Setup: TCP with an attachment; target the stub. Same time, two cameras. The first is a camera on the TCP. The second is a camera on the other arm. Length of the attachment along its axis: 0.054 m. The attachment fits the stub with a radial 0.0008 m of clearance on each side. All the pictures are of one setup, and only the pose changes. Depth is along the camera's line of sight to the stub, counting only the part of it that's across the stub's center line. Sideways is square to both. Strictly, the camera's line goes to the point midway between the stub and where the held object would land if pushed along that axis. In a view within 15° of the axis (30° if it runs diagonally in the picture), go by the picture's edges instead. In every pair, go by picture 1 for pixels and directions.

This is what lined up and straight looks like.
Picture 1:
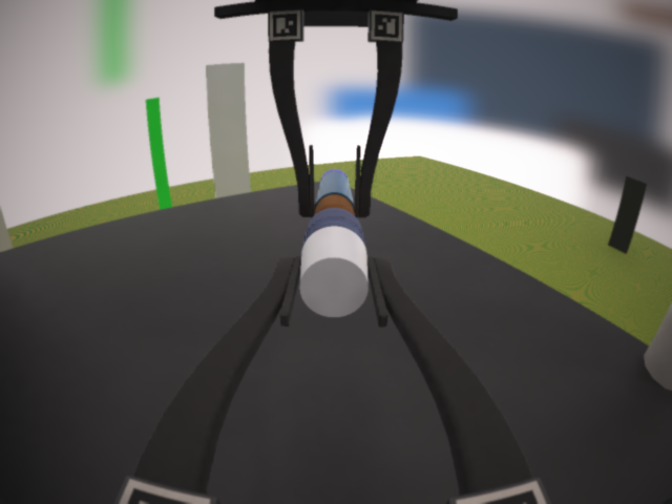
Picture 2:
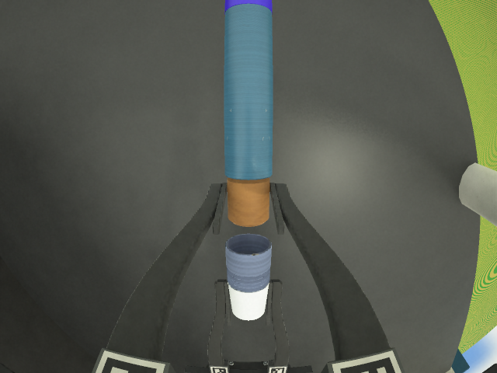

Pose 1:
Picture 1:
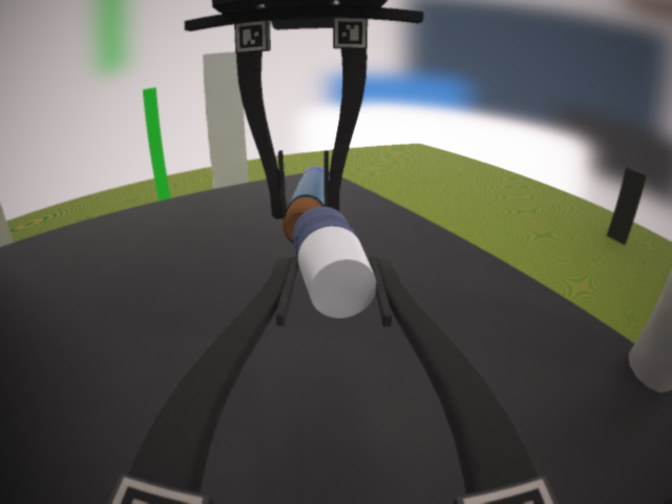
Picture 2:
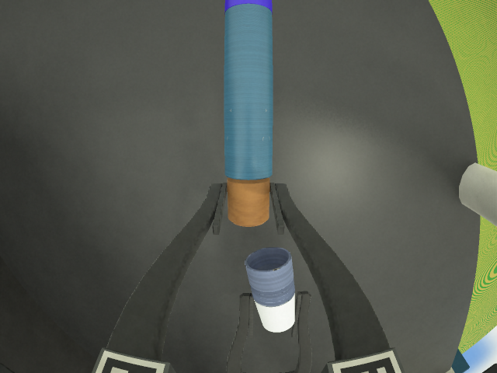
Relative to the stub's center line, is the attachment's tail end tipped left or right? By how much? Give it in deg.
Right, 9.9°

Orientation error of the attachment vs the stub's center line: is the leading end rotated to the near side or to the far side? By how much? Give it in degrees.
Far side, 2.8°

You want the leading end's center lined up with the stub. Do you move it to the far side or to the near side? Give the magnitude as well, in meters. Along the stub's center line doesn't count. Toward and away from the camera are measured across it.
Far side, 0.0076 m

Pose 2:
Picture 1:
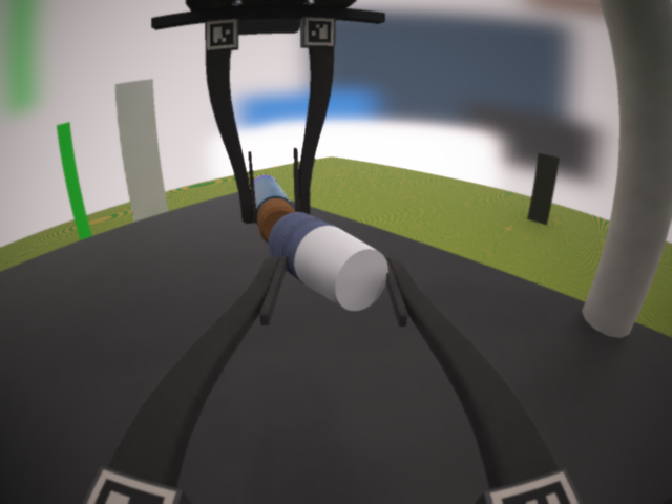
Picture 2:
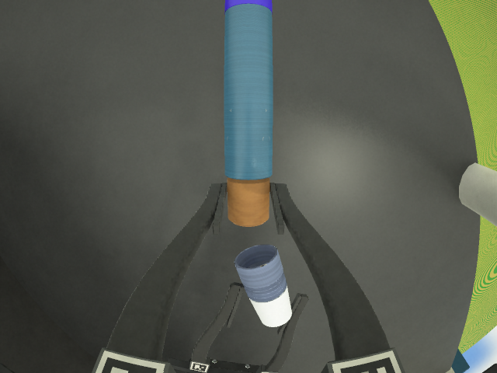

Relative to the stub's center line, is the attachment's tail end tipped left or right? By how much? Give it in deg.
Right, 16.1°

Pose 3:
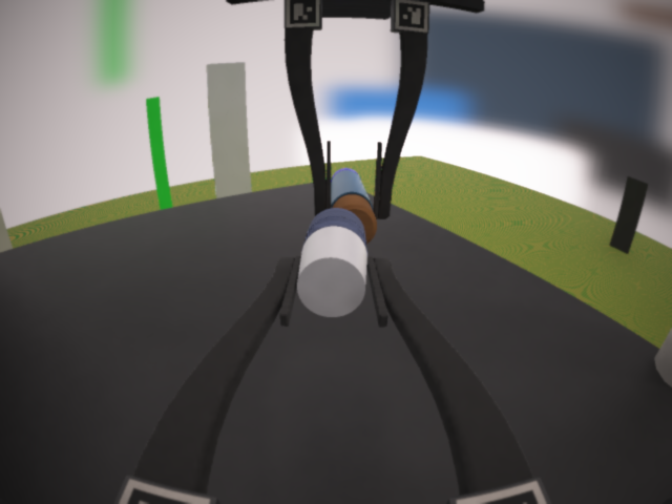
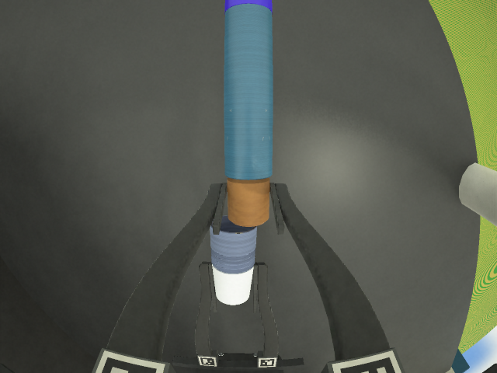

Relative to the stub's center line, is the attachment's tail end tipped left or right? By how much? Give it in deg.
Left, 2.2°

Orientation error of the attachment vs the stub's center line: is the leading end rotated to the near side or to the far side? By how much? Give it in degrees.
Far side, 0.3°

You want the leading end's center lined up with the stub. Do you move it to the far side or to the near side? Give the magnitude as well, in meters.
Near side, 0.0019 m

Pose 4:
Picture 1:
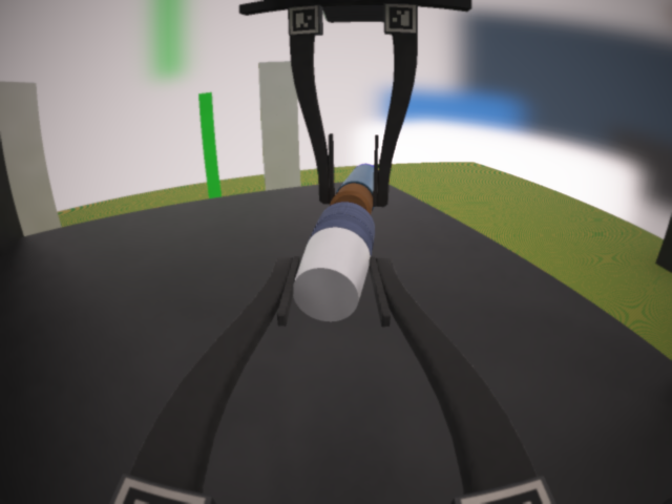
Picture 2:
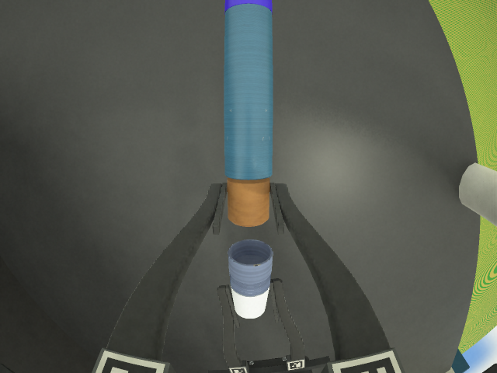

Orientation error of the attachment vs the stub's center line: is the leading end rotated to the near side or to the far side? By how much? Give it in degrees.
Near side, 6.8°

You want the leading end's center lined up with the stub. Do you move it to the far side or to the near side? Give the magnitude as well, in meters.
Near side, 0.0018 m
